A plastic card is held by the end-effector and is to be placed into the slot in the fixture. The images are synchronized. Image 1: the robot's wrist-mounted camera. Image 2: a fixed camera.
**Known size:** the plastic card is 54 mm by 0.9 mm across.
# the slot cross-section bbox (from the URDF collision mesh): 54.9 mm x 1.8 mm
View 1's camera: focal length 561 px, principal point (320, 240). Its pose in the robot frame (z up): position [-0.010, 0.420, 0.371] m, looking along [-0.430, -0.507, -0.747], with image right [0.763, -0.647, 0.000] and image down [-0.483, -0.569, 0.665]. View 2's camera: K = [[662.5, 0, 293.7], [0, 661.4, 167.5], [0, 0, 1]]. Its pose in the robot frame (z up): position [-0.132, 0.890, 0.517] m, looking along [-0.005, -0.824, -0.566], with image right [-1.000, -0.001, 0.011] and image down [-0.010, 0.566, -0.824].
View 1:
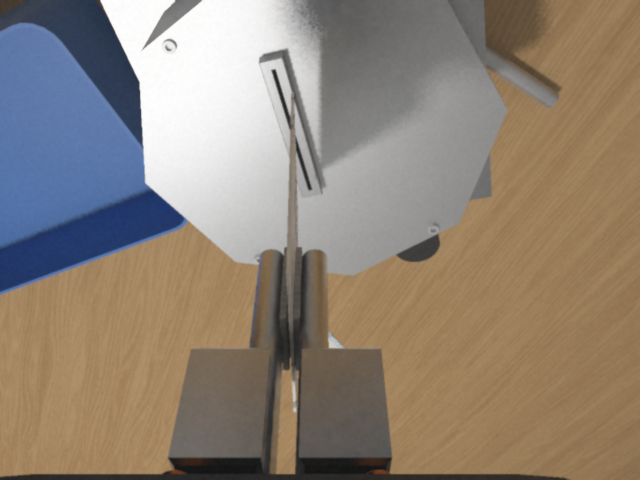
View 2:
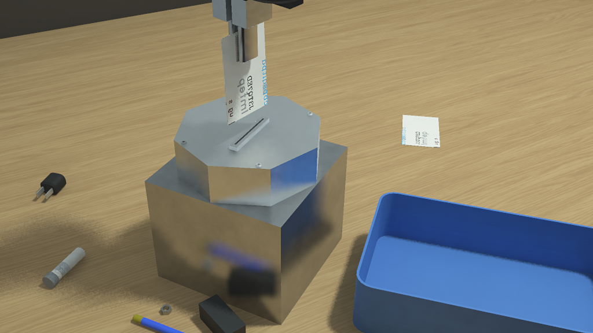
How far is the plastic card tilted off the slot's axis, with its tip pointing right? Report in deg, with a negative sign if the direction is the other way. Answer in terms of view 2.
1
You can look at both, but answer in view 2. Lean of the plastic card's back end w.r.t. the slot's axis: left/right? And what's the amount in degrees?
left, 1 deg
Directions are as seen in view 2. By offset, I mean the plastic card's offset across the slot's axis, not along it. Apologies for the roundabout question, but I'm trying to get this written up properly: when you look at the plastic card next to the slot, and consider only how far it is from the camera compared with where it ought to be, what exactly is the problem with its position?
It's too far from the camera
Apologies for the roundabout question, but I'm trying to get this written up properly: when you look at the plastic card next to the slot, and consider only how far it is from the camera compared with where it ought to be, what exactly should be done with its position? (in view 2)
Move it closer to the camera
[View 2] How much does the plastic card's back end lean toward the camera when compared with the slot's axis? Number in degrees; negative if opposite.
-1
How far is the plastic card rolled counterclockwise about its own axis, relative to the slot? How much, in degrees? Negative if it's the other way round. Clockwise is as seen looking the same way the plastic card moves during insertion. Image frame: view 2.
-13
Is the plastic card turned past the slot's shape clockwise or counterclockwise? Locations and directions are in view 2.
clockwise
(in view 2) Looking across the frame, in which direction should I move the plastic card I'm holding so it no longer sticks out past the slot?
To the right.
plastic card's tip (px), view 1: (295, 160)
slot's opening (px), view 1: (293, 134)
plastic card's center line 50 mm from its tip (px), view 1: (293, 253)
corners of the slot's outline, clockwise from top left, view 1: (271, 71), (276, 70), (312, 188), (308, 189)
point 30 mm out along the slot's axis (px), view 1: (290, 180)
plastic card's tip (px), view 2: (248, 114)
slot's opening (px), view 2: (249, 131)
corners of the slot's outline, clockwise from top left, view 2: (234, 143), (262, 118), (263, 119), (236, 144)
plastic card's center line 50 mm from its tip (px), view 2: (245, 66)
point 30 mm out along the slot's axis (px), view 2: (248, 103)
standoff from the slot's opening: 18.2 mm
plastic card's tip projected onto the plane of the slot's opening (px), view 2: (248, 130)
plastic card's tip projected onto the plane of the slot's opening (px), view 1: (296, 134)
